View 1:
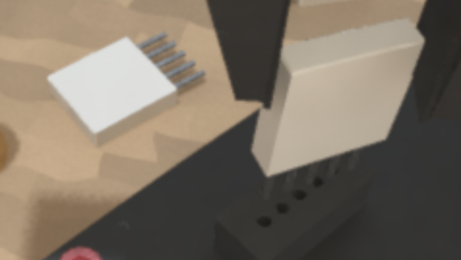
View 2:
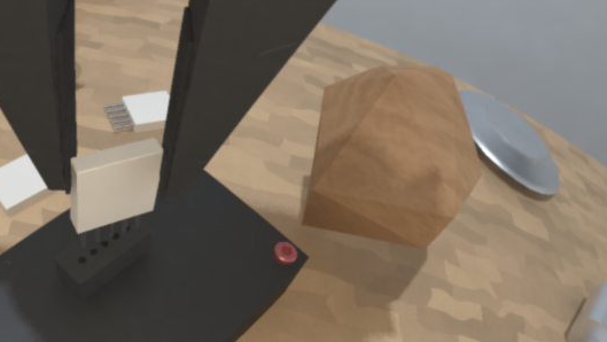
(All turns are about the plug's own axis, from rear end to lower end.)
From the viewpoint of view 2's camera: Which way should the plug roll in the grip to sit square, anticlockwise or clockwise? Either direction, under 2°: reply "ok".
Clockwise
